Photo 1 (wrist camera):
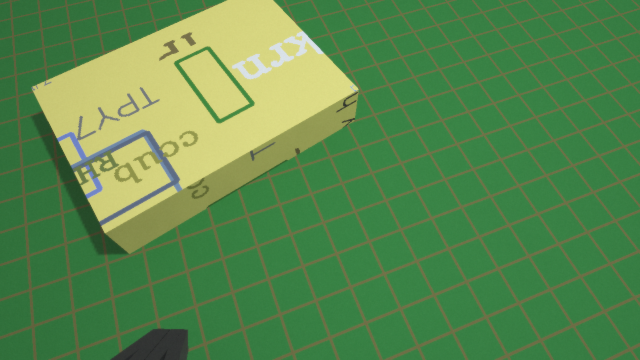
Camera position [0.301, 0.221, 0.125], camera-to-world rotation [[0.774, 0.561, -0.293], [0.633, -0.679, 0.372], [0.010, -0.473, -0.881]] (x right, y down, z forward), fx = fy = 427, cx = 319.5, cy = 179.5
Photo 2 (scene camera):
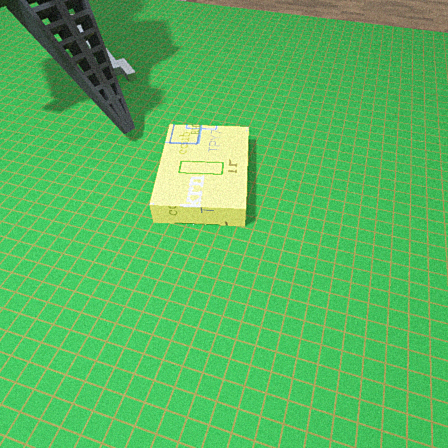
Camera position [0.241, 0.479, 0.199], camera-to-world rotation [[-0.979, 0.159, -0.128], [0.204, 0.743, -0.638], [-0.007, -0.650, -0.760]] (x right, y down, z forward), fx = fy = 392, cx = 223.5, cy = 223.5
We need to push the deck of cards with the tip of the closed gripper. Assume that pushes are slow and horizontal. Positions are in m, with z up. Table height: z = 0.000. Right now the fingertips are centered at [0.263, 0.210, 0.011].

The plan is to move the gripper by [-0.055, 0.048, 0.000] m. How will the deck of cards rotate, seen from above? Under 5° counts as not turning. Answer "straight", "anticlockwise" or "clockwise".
clockwise
